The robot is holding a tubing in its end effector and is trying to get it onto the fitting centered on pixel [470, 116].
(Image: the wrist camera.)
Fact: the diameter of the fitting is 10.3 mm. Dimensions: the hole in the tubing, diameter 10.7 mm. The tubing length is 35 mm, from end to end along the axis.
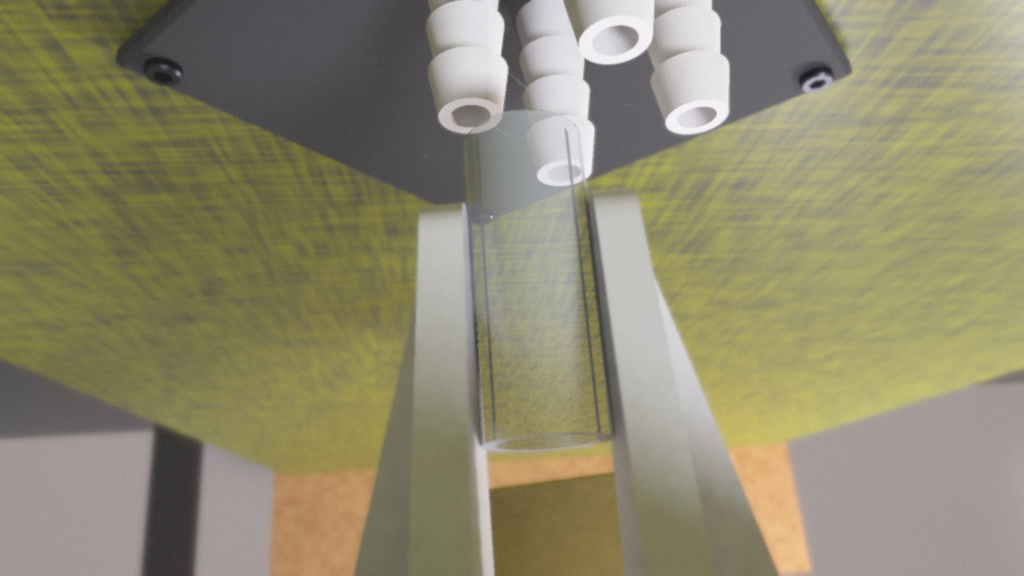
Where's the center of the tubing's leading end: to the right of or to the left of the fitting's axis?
right

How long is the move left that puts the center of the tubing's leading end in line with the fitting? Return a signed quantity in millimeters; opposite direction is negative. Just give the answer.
6

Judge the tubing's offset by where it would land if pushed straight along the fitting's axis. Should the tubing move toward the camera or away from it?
away

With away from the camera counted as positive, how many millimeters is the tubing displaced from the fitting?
-5 mm

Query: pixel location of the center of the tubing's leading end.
[522, 141]

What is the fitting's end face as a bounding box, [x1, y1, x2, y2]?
[438, 98, 502, 133]

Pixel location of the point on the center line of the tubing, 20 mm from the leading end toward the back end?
[536, 304]

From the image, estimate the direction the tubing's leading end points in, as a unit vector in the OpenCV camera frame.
[-0.07, -0.94, 0.33]

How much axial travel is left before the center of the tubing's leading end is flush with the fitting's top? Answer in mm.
7 mm

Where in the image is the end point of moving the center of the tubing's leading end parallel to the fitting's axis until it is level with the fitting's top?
[517, 87]
